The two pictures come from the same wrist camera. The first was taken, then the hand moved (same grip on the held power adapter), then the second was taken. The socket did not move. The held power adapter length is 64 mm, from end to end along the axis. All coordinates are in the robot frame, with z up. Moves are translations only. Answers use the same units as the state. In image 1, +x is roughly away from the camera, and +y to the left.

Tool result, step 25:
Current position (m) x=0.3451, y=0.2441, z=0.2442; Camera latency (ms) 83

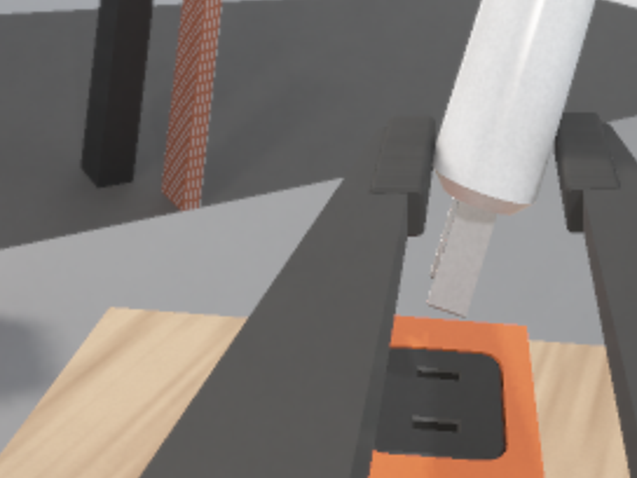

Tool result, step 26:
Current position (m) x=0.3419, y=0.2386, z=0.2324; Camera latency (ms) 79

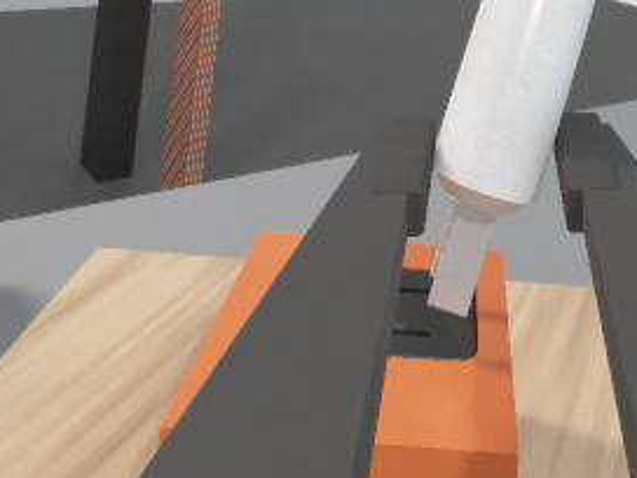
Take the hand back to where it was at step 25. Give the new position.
x=0.3451, y=0.2441, z=0.2442
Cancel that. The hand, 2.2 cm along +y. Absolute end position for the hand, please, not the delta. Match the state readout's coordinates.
x=0.3419, y=0.2606, z=0.2324
